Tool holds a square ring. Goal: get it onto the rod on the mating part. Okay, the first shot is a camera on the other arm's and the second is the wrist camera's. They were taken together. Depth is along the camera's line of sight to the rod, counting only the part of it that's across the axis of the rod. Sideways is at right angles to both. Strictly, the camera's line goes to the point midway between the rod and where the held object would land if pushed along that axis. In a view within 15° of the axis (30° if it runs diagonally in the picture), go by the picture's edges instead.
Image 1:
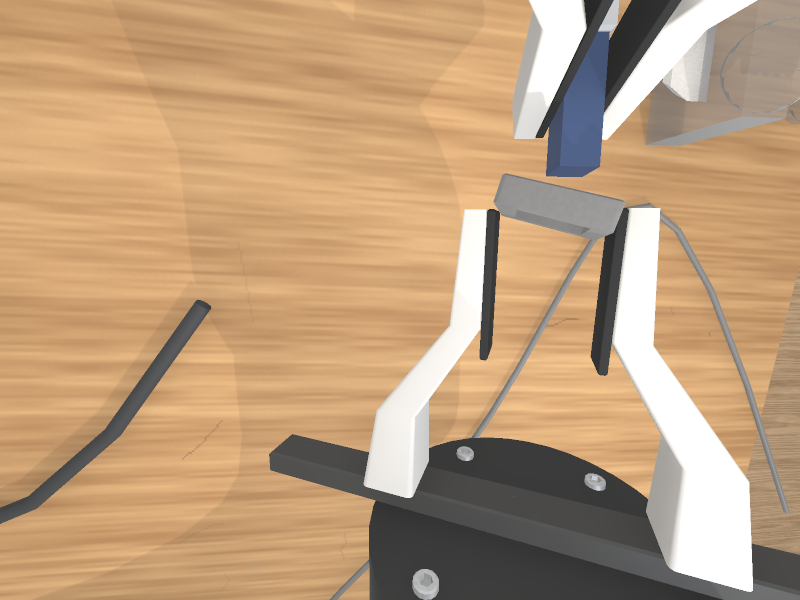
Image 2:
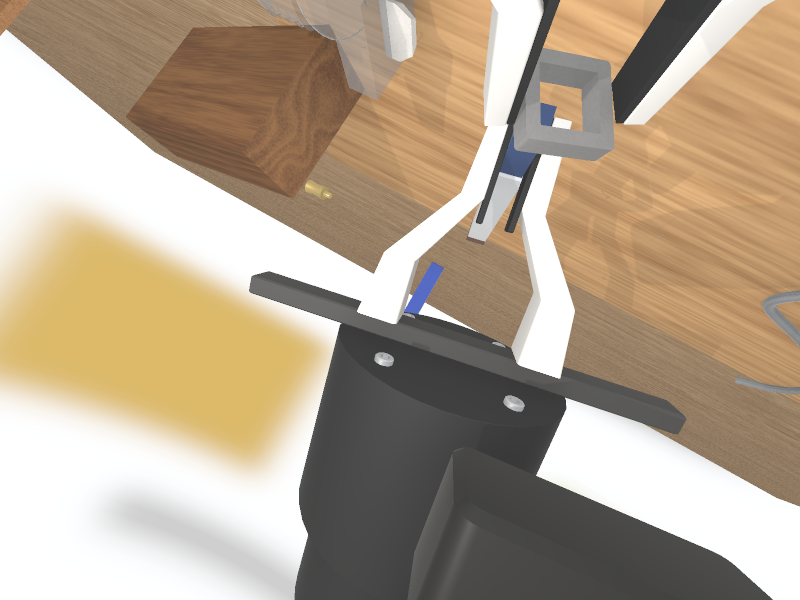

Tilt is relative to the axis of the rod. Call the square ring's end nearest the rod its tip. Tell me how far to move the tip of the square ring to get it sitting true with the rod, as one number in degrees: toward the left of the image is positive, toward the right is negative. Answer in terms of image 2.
-13°
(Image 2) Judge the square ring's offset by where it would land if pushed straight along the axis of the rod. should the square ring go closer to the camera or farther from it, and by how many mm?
farther from the camera, 1.0 mm
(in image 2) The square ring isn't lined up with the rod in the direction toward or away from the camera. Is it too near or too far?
Too near
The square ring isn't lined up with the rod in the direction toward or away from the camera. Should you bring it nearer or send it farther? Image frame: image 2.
Farther
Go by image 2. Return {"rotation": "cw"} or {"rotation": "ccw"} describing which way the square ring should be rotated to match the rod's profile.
{"rotation": "cw"}
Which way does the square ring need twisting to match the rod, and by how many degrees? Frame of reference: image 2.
Clockwise, 17°
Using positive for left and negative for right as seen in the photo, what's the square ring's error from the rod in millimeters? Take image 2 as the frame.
-3.0 mm
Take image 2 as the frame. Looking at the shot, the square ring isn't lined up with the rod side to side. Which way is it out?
Right
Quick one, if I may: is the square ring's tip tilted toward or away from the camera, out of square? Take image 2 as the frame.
Toward
